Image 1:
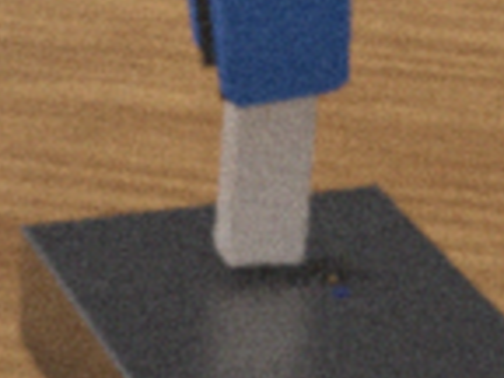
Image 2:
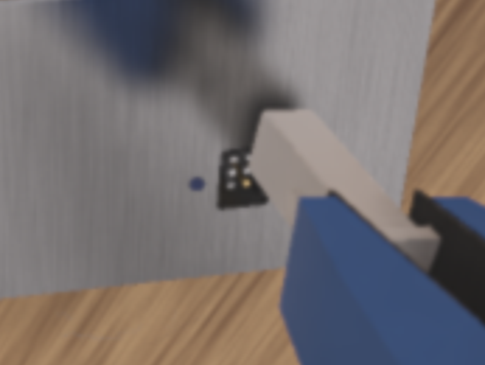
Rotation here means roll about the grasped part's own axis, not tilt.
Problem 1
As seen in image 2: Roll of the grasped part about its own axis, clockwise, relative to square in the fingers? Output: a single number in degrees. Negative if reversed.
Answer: 0
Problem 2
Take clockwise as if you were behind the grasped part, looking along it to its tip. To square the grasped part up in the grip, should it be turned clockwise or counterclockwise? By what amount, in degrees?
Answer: 0°
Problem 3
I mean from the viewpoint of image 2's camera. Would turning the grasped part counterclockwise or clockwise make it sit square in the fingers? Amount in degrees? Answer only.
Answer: 0°
